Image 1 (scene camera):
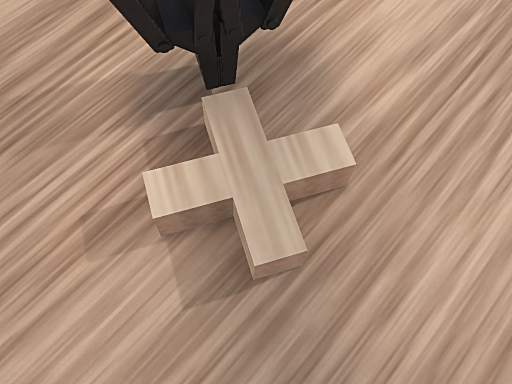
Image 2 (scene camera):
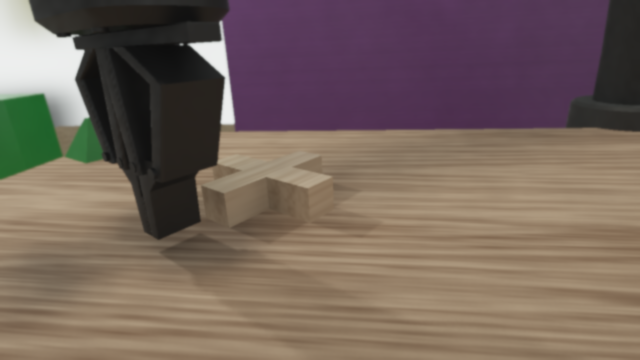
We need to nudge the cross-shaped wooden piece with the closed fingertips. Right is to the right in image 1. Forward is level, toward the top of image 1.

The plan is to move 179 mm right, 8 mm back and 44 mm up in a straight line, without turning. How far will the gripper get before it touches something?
All the way
